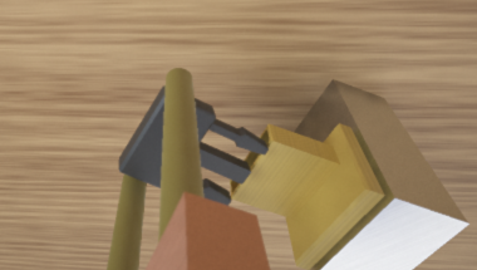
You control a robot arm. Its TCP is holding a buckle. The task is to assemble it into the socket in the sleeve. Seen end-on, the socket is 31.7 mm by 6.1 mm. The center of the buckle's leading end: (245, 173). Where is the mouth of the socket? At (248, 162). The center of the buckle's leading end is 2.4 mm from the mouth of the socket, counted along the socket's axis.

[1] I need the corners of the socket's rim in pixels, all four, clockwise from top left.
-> (267, 128), (269, 140), (231, 193), (230, 181)

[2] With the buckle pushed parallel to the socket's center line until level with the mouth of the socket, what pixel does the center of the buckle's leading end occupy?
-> (251, 175)

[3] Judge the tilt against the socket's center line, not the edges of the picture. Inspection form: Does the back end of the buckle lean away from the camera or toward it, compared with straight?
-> The back end leans 9° toward the camera.

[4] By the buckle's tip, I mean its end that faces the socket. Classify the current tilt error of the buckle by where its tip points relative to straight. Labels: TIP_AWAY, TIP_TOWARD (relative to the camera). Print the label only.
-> TIP_AWAY

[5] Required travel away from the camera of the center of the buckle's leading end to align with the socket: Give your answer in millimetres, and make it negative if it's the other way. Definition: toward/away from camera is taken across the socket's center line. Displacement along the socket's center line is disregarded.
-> 5

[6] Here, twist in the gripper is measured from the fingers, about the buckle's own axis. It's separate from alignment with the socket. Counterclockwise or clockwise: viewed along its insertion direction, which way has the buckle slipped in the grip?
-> It has slipped counterclockwise in the grip.

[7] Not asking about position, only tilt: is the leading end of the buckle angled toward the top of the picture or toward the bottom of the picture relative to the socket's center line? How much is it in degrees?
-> Down, 4°

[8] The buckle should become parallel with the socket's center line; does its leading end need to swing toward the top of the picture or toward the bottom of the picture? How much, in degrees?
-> Up, 4°

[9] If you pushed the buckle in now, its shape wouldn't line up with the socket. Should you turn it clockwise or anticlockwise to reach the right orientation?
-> Turn it clockwise.

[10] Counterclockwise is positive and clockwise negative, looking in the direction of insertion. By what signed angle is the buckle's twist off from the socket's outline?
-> +13°

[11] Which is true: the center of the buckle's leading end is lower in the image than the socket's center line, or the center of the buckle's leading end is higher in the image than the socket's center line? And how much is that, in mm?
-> Lower, 4 mm

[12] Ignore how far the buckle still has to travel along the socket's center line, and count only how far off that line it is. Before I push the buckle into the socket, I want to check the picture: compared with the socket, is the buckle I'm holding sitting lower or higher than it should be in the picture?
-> lower
